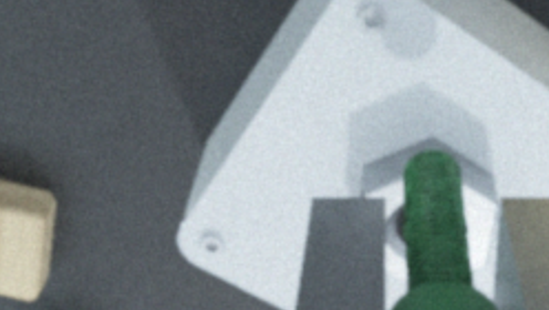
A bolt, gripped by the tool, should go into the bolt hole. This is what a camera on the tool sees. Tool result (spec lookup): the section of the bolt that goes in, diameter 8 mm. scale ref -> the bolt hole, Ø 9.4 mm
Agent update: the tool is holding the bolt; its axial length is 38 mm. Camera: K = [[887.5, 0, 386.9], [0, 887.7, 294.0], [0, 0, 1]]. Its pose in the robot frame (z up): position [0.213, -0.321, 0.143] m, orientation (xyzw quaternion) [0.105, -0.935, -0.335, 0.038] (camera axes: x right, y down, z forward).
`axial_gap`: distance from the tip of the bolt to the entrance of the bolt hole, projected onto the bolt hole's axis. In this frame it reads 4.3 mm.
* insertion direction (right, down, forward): [0.00, -0.64, 0.77]
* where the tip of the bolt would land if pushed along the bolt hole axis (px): (430, 156)
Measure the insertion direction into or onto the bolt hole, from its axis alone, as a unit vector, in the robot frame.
[0.00, 0.00, -1.00]
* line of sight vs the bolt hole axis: 35°
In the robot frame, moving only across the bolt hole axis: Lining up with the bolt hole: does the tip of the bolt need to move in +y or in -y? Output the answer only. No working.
+y
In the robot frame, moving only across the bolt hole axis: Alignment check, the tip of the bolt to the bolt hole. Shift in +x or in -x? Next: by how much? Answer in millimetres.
-x, 3 mm
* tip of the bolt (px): (431, 173)
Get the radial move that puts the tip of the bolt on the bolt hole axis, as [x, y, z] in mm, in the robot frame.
[-2.6, 12.4, 0.0]
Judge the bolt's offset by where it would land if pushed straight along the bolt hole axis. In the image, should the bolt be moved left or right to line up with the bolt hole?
Left
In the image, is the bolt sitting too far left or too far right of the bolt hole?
Right
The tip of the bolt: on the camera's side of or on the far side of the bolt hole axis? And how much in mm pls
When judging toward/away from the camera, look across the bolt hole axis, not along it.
camera's side, 13 mm
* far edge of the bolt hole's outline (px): (428, 256)
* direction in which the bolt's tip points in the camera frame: [0.00, -0.64, 0.77]
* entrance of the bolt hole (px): (426, 231)
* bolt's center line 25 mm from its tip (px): (440, 290)
